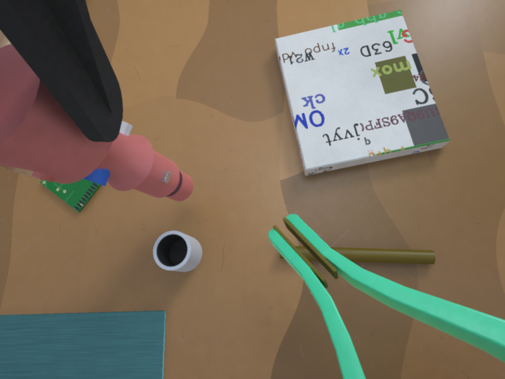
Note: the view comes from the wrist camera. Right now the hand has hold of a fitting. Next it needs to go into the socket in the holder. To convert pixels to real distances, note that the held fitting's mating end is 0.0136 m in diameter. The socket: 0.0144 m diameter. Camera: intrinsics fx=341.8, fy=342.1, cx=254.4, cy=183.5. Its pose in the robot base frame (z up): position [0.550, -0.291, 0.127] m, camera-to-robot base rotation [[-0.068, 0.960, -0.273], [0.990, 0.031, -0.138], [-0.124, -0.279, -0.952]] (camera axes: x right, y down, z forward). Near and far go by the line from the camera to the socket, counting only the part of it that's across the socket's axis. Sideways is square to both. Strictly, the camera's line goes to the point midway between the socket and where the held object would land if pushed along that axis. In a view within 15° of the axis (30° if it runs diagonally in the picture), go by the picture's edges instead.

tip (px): [181, 187]
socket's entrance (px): [171, 250]
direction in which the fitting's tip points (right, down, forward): [0.34, 0.27, 0.90]
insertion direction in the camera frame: [0.12, 0.28, 0.95]
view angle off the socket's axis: 21°
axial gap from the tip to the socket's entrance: 0.36 cm
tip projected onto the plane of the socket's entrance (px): [184, 189]

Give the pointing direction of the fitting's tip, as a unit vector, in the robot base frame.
[-0.01, 0.22, -0.97]

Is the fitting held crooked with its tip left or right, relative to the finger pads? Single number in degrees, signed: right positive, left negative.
21

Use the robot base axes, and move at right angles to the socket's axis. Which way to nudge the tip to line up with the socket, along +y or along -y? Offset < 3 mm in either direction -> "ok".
ok

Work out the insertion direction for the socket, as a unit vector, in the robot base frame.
[0.00, 0.00, -1.00]

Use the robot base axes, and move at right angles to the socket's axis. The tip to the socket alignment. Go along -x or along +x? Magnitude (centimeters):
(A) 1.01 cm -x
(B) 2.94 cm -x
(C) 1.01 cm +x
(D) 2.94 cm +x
D

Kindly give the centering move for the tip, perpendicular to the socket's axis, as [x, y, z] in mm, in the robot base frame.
[29.4, -2.1, 0.0]

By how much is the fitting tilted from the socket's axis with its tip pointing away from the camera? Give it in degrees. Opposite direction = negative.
-12

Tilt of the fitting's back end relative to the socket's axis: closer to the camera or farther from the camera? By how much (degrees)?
farther, 12°
